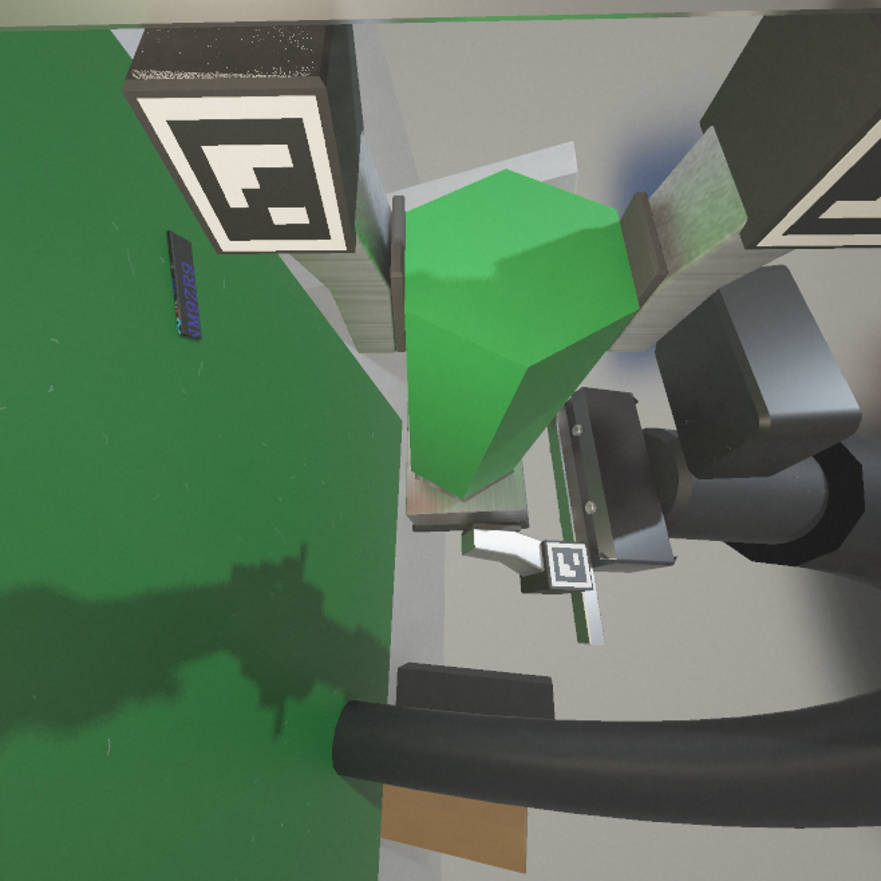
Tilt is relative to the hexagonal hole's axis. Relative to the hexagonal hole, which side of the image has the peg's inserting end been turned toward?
Left
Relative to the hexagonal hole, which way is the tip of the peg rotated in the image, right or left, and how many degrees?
Left, 11 degrees
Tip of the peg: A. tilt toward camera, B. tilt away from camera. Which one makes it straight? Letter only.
A
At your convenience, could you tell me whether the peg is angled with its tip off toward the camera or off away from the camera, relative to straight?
Away
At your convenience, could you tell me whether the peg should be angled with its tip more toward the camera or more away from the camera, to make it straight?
Toward
